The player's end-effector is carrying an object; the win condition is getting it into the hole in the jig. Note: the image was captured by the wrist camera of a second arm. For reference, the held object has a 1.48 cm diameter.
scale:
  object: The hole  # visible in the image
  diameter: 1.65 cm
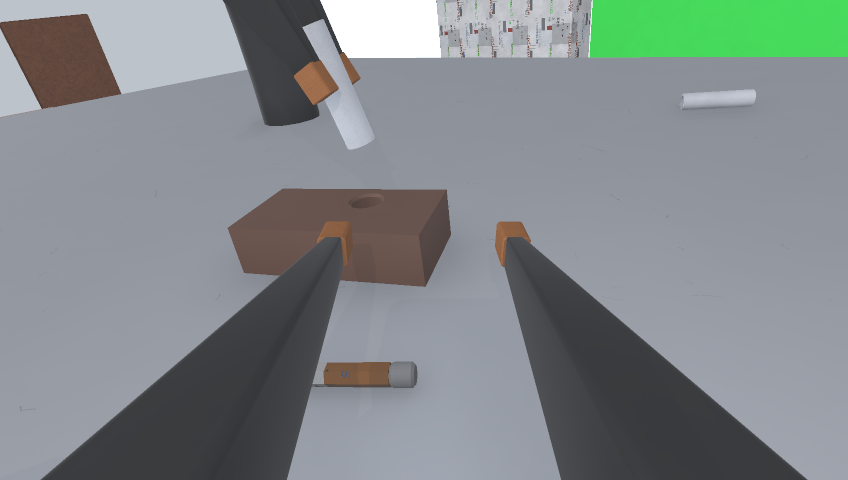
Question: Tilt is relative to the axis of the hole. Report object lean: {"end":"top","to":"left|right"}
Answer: {"end":"top","to":"left"}

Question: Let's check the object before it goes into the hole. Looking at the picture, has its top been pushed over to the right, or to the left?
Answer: Left

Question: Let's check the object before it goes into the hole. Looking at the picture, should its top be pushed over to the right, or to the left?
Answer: Right

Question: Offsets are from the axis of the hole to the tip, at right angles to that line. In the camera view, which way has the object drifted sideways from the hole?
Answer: To the right

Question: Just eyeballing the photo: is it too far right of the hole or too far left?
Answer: It's too far right.
